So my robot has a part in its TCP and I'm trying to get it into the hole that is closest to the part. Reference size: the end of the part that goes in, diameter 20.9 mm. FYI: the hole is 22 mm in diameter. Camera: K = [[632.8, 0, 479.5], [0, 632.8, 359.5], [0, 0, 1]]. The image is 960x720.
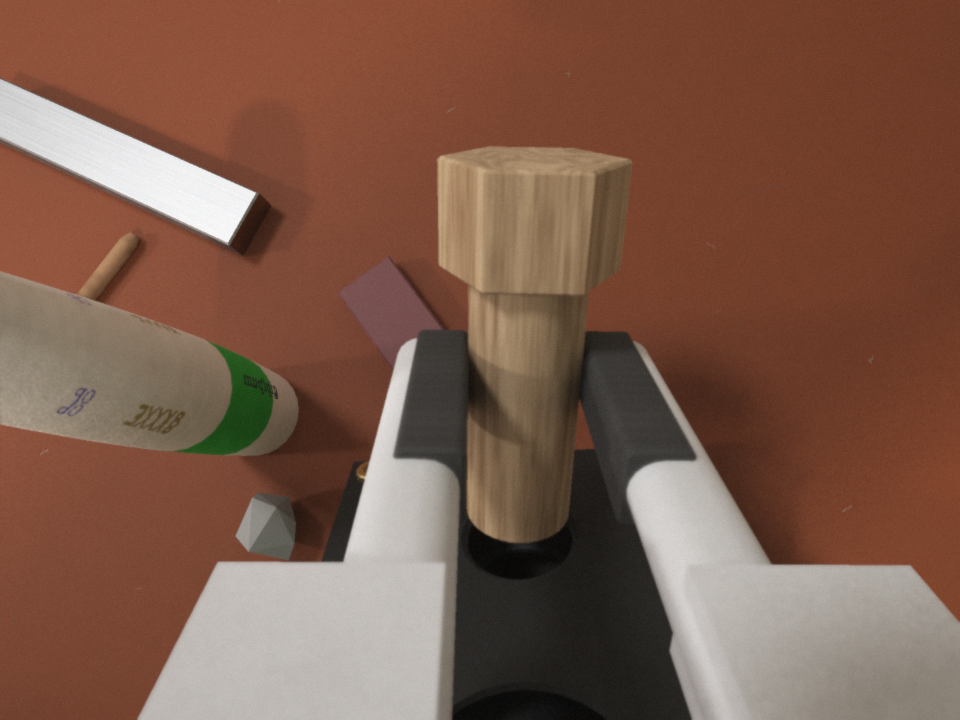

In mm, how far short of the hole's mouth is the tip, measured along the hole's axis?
3 mm
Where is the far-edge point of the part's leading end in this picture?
(514, 490)
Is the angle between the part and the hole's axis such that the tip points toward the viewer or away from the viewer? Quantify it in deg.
4° toward
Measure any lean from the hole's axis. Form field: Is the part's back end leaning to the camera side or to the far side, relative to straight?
The back end leans 4° to the far side.
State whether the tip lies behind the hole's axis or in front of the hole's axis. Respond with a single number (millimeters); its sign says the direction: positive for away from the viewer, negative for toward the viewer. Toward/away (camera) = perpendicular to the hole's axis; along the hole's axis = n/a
2
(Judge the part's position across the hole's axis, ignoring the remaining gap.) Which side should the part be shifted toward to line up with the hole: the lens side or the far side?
the lens side
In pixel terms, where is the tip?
(517, 515)
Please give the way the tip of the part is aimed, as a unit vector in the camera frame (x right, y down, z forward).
[-0.01, 0.90, 0.43]
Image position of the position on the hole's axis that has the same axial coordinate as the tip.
(518, 522)
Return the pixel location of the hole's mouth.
(519, 533)
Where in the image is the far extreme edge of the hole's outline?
(516, 497)
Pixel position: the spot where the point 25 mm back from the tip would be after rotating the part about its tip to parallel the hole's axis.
(508, 416)
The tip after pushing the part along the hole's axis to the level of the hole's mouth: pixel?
(518, 527)
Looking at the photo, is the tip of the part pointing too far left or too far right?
It's pointing too far left.
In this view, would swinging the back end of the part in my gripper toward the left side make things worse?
No
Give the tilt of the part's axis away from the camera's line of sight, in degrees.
51
